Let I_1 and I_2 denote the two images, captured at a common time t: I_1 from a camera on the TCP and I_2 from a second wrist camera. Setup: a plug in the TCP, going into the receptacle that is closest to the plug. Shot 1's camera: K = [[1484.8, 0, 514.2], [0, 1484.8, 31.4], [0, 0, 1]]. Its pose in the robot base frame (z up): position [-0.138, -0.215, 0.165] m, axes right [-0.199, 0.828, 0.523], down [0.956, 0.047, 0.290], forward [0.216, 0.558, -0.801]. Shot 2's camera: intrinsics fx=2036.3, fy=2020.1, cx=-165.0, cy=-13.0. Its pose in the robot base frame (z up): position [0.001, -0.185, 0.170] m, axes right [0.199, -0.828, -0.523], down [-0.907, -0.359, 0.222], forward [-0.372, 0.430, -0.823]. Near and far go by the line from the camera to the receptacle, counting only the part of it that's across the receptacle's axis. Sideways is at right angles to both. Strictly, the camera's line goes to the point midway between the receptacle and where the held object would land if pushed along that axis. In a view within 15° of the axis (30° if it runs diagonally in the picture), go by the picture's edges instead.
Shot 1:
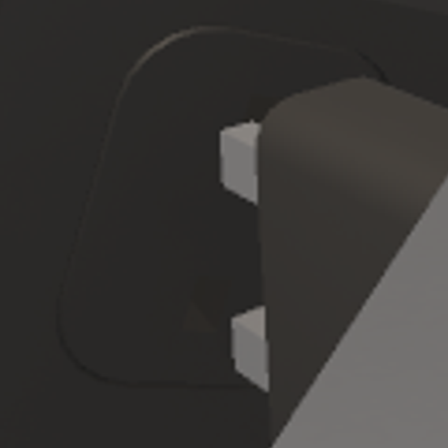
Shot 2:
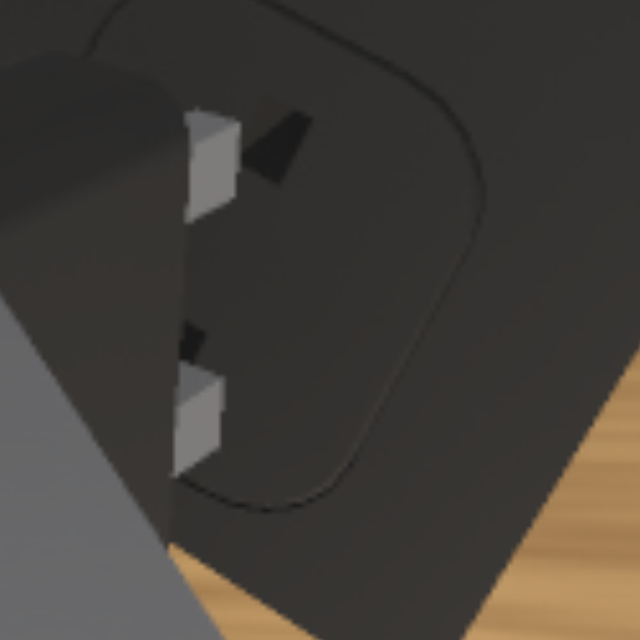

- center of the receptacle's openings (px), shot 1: (233, 215)
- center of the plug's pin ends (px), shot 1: (240, 246)
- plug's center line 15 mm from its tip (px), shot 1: (322, 293)
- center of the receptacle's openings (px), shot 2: (220, 248)
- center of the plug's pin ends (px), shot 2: (211, 279)
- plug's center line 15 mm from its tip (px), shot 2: (99, 343)
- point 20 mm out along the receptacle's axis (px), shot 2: (121, 335)
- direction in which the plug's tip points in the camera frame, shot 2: [0.68, -0.22, 0.70]
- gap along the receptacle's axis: 6.9 mm
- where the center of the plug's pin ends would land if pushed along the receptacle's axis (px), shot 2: (242, 250)
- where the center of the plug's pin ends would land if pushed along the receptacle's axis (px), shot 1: (217, 221)
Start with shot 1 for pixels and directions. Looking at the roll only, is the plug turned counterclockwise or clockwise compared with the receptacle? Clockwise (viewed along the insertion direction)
counterclockwise
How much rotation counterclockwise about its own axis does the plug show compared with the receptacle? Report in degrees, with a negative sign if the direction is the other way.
19.3
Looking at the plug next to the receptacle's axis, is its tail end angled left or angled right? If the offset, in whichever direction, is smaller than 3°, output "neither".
right
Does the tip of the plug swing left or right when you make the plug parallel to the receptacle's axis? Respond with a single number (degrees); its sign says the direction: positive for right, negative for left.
10.5
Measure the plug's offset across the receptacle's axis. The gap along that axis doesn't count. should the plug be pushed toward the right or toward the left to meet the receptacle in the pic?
toward the right
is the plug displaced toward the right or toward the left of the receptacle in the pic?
toward the left
